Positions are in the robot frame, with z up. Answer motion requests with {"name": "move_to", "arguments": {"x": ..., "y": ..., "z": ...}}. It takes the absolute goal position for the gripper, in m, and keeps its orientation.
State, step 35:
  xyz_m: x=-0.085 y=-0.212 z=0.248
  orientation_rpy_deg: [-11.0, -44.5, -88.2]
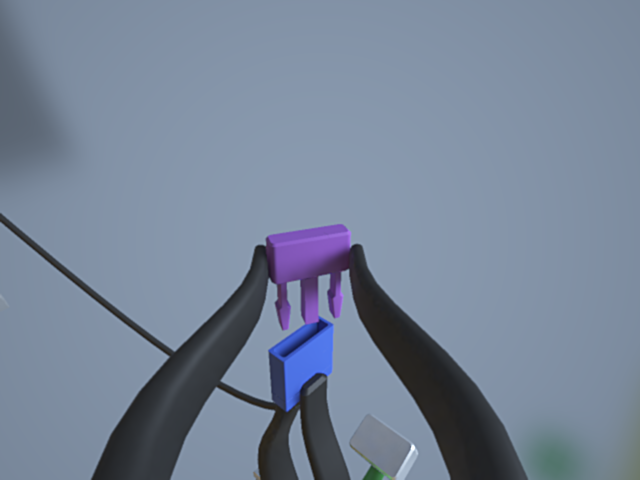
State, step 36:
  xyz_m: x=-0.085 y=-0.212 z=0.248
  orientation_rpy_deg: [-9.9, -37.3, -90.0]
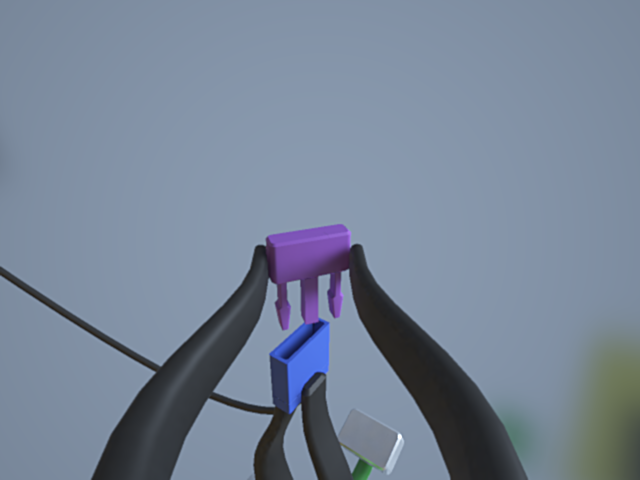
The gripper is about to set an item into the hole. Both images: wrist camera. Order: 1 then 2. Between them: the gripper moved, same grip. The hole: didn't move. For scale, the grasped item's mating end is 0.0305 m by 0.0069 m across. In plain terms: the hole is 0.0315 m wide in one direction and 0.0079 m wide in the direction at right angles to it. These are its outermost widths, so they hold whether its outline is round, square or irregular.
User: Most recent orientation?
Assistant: [-9.9, -37.3, -90.0]
